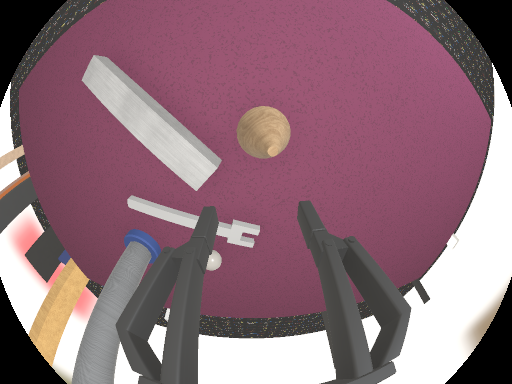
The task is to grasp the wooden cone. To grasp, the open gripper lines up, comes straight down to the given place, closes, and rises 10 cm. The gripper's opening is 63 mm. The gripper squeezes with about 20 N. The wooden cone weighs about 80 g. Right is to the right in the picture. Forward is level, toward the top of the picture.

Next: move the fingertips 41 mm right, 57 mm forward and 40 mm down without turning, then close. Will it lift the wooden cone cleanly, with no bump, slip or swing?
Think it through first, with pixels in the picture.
Open fingertips: (267, 131) and (334, 132)
Their height above the table: 70 mm
Way in: a finger hits the wooden cone at (269, 147).
Answer: No
